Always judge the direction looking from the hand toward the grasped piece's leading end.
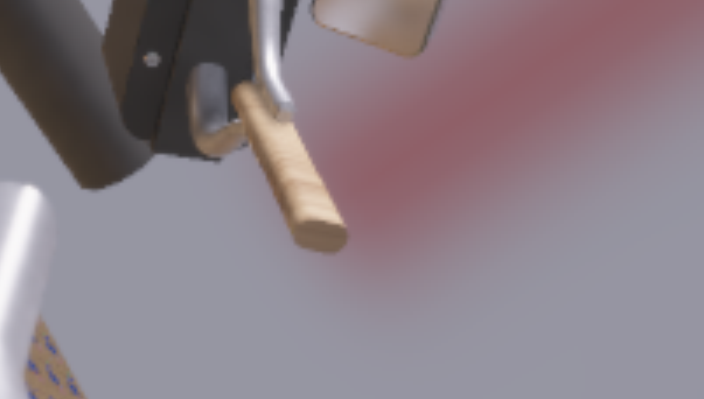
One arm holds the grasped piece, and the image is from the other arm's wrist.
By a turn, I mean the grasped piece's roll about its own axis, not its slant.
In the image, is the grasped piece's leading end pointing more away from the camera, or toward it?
Toward
